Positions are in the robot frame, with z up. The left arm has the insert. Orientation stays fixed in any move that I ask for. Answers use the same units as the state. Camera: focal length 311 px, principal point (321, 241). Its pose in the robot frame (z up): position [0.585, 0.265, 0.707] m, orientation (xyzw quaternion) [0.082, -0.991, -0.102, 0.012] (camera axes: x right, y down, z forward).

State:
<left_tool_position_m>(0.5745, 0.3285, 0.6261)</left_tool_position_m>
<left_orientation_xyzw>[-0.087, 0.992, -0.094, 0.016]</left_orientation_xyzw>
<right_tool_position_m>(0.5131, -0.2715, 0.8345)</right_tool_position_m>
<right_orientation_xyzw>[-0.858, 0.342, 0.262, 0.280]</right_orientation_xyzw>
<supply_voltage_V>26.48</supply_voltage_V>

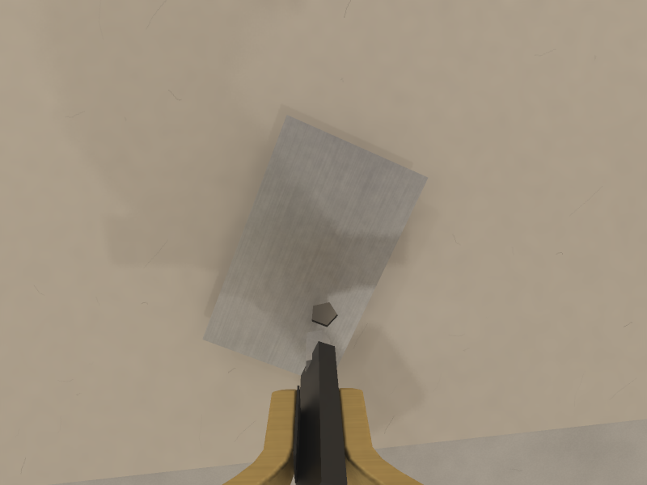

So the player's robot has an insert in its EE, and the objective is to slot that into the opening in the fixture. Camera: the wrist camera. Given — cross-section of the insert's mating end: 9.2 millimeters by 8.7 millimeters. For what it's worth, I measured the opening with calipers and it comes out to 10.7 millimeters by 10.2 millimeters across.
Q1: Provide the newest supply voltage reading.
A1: 26.48 V

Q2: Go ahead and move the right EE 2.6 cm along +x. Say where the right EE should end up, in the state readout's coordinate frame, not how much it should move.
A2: (0.5391, -0.2715, 0.8345)
